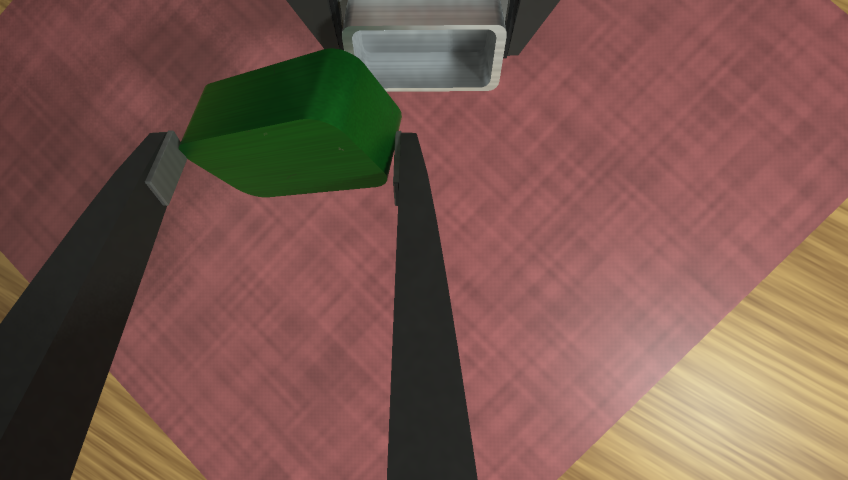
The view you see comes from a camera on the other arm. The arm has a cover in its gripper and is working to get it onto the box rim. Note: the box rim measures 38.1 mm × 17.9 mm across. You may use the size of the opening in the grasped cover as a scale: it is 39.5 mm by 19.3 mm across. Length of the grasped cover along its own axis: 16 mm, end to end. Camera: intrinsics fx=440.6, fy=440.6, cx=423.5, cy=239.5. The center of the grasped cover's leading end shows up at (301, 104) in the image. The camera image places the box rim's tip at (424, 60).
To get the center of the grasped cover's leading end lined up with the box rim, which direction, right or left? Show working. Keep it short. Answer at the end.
Leading end at (301, 104), box rim at (424, 60)
Gap along the axis ≈ 15.2 mm
Pushed straight on, it lands at (310, 62)
Its miss has a component of 112.8 px left
Scale that way ≈ 4.18 px/mm
Offset = 112.8 / 4.18 = 27.0 mm
Final answer: Right

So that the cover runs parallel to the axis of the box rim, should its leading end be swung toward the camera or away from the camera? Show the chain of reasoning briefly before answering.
Leading end at (301, 104)
10 mm back along its center line: (288, 141)
If it were straight, that would be at (294, 135)
The difference has a component of 8.4 px away from the camera
At about 3.41 px/mm, that's 8.4 / 3.41 = 2.5 mm
Its rear end leans asin(2.5 / 10) = 14° that way, so its leading end points toward the camera
Final answer: Away

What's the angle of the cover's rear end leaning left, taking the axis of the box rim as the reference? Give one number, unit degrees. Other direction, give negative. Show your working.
Leading end at (301, 104)
10 mm back along its center line: (288, 141)
If it were straight, that would be at (294, 135)
The difference has a component of 6.3 px left
At about 4.85 px/mm, that's 6.3 / 4.85 = 1.3 mm
Its rear end leans asin(1.3 / 10) = 7° that way, so its leading end points right
Final answer: +7

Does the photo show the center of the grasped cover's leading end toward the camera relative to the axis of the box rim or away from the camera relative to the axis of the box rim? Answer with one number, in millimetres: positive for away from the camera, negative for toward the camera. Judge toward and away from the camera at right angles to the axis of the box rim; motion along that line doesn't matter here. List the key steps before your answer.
Leading end at (301, 104), box rim at (424, 60)
Gap along the axis ≈ 15.2 mm
Pushed straight on, it lands at (310, 62)
Its miss has a component of 22.0 px away from the camera
Scale that way ≈ 3.61 px/mm
Offset = 22.0 / 3.61 = 6.1 mm
Final answer: +6.1

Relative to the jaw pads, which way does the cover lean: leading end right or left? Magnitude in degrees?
Right, 10°

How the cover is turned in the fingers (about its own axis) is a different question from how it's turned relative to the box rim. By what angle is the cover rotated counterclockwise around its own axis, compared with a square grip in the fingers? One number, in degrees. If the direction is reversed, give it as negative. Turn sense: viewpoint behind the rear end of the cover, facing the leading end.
+28

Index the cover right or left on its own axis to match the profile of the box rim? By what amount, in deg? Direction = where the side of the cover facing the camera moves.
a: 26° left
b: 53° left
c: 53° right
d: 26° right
d

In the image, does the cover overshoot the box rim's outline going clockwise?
No.
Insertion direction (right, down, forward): [0.00, -0.83, 0.55]
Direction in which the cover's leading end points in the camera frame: [0.17, -0.92, 0.35]
